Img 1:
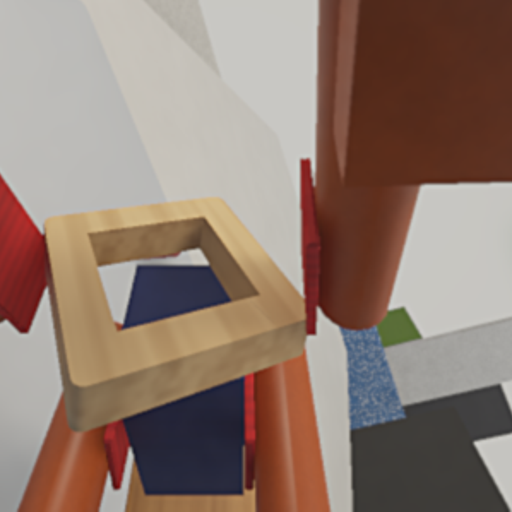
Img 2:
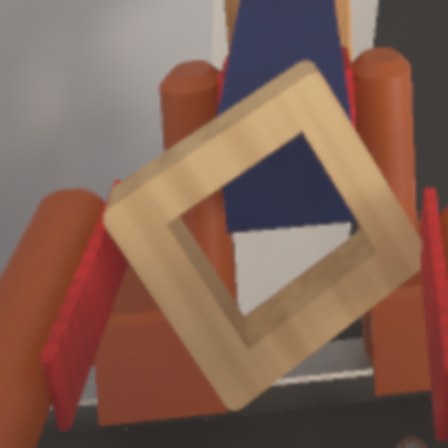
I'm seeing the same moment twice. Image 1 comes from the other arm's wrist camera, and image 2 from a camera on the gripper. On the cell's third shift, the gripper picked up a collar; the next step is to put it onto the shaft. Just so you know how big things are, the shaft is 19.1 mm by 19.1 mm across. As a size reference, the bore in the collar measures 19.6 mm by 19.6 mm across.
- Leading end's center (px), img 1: x=164, y=300
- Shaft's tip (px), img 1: x=184, y=315
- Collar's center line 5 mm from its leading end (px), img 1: x=168, y=272
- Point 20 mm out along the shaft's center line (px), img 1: x=174, y=228
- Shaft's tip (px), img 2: x=287, y=173
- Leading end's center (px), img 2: x=269, y=213
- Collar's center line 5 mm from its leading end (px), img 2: x=274, y=231
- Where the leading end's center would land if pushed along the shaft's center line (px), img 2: x=271, y=182
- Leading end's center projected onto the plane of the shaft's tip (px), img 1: x=167, y=323

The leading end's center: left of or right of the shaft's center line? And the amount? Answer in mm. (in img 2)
Left, 2.4 mm

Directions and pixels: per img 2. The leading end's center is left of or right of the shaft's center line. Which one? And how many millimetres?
Left, 2.4 mm

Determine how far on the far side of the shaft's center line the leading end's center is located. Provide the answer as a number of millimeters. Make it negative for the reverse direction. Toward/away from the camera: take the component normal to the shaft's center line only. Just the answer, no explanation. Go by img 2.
+1.6

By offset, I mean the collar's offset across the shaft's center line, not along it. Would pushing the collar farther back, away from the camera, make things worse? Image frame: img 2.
Yes

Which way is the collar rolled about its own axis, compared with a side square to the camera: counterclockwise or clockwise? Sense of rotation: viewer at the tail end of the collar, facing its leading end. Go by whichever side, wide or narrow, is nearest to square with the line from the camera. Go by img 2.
Counterclockwise

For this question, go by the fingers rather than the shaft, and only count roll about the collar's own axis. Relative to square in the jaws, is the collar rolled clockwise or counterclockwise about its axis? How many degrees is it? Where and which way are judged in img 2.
Counterclockwise, 32.4°

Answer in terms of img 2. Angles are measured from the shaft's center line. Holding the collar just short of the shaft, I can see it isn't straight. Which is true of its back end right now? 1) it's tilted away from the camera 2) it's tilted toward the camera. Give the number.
2

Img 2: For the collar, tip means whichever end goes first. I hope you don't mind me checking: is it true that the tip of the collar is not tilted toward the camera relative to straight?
Yes

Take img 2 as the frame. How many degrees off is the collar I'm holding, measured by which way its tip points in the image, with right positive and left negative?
-8.0°

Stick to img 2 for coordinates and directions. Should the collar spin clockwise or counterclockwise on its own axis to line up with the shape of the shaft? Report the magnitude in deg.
Clockwise, 26.5°

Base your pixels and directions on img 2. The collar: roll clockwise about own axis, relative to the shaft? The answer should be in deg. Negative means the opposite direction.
-26.5

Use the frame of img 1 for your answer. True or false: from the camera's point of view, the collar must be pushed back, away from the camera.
True

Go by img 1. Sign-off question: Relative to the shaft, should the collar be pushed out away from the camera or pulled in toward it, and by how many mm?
Out away from the camera, 0.7 mm
